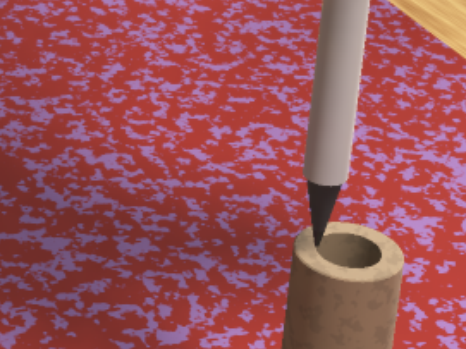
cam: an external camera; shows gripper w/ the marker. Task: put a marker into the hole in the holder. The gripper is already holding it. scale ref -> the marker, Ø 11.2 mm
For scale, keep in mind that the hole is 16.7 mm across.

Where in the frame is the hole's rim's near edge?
(346, 267)
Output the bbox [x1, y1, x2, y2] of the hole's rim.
[315, 232, 381, 268]
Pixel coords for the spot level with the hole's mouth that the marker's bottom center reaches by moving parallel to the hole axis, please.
(315, 253)
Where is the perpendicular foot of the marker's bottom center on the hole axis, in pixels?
(349, 242)
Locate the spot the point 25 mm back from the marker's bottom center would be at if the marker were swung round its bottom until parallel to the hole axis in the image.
(327, 156)
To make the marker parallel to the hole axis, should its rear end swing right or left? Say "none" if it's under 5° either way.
none
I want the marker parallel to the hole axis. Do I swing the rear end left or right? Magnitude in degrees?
0.0°
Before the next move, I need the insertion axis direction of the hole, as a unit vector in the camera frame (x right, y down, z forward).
[-0.07, 0.95, 0.30]
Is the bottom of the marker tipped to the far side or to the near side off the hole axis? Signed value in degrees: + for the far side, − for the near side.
0.0
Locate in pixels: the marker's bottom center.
(316, 245)
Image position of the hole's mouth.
(348, 250)
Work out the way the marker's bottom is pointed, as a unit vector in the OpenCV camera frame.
[-0.07, 0.95, 0.30]
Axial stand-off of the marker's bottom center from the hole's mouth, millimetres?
2 mm
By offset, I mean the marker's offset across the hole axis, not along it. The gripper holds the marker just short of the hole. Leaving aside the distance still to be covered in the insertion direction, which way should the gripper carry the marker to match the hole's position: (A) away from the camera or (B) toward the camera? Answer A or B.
A
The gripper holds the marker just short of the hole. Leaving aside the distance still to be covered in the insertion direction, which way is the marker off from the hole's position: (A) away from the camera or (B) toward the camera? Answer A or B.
B
